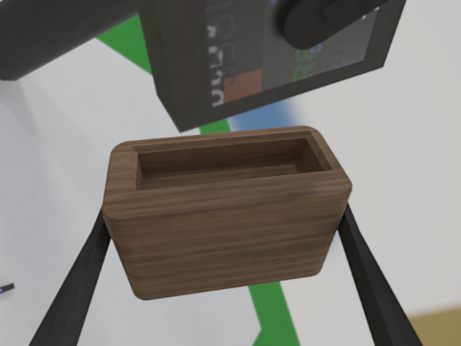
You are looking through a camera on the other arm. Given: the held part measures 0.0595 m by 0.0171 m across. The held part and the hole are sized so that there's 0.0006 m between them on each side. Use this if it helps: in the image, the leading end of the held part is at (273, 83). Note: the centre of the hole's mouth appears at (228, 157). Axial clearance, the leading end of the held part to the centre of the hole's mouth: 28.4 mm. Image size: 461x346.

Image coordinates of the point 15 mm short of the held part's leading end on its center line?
(278, 25)
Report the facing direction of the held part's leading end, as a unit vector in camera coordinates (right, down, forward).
[0.03, 0.67, 0.74]
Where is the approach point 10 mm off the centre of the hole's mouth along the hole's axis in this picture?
(228, 133)
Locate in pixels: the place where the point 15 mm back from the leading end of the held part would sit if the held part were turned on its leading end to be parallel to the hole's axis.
(280, 24)
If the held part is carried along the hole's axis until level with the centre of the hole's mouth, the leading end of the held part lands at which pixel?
(264, 163)
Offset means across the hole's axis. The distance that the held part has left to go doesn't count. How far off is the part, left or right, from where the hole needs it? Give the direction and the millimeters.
12.0 mm right
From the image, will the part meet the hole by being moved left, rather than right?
Yes
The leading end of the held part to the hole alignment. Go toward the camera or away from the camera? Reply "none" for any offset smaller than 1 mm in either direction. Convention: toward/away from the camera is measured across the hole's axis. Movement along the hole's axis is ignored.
Away
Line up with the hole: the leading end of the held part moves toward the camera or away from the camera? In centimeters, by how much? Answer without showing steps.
Away, 0.20 cm
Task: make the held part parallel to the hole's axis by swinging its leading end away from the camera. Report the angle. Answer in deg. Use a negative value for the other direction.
-4
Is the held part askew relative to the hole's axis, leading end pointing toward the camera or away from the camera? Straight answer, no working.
Away
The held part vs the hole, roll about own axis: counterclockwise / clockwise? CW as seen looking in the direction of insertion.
Counterclockwise
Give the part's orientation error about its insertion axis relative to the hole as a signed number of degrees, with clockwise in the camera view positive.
-17°
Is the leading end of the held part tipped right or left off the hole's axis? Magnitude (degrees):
Right, 2 deg
